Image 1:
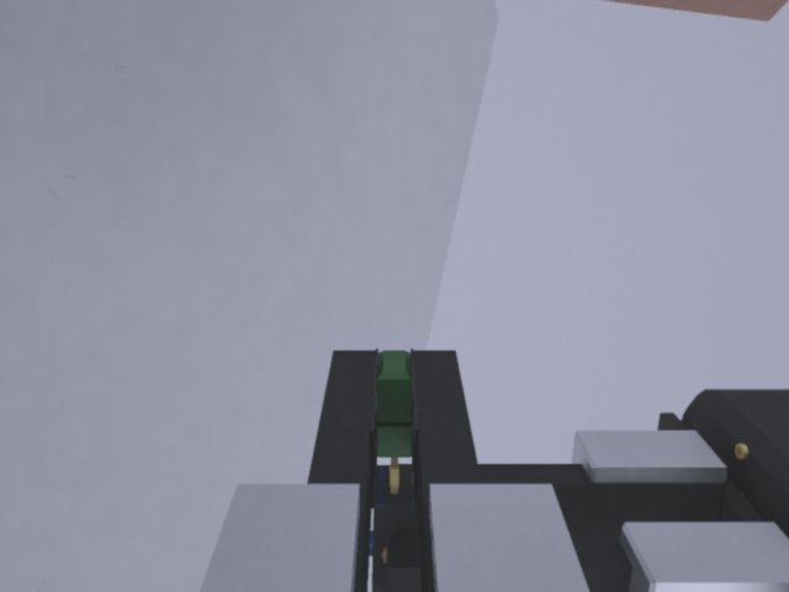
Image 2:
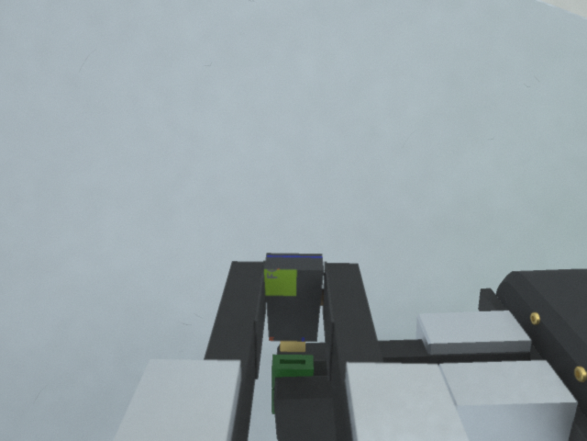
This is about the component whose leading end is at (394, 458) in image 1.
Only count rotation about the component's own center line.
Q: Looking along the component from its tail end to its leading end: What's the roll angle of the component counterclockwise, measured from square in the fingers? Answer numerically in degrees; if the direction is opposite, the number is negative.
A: 0
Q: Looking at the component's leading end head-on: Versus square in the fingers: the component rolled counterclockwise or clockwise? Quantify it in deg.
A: 0°
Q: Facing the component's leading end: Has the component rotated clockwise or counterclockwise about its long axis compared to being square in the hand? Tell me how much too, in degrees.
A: 0°
